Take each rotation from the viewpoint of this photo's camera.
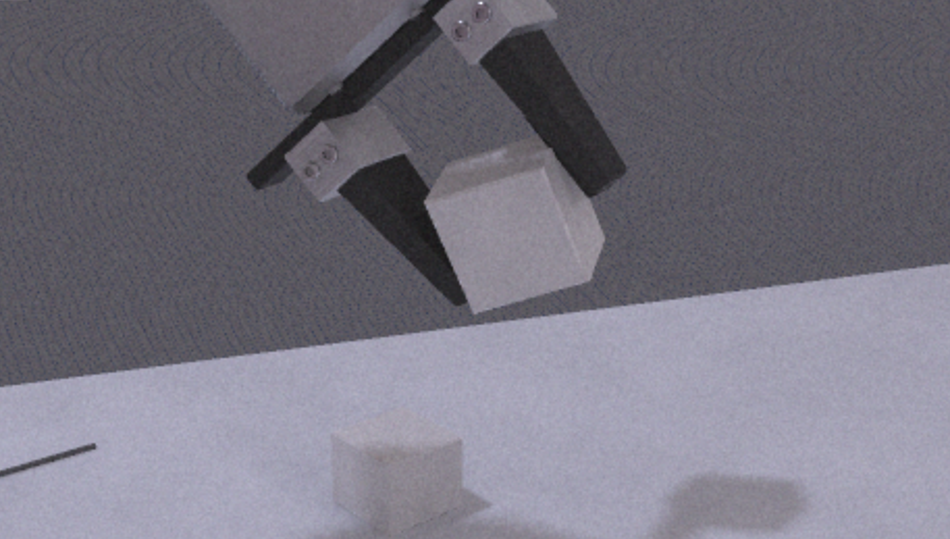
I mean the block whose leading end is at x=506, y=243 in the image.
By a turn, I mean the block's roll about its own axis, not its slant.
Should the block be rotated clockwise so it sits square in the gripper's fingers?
No
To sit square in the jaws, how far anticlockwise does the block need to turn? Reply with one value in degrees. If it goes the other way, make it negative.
23
